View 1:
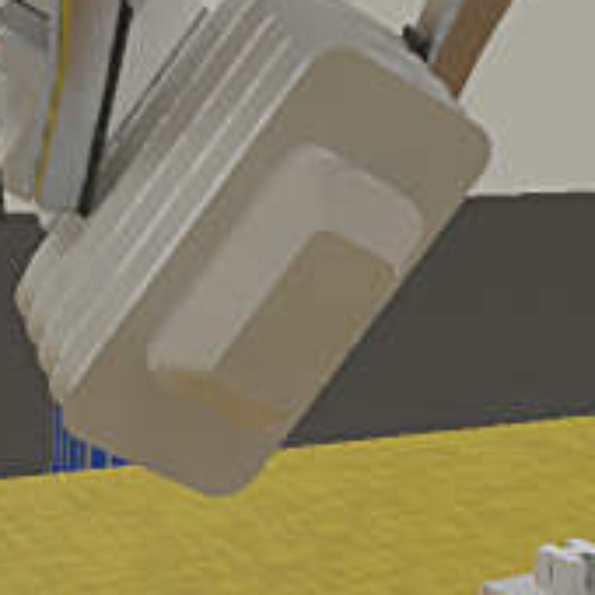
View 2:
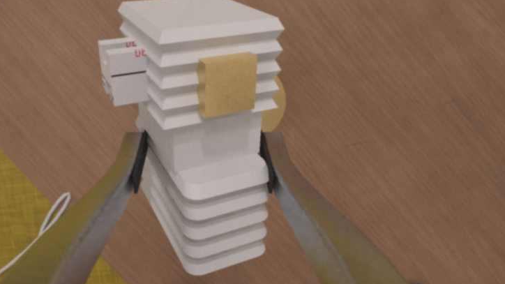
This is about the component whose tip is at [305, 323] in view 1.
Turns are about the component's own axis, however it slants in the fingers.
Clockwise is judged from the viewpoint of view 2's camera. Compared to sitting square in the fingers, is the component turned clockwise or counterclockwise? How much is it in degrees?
counterclockwise, 24°
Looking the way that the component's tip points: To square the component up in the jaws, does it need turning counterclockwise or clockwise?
clockwise
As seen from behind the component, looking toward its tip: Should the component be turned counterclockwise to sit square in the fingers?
no
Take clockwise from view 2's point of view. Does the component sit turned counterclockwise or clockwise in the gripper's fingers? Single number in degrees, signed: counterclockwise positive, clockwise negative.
24
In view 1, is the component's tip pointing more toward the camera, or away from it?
toward
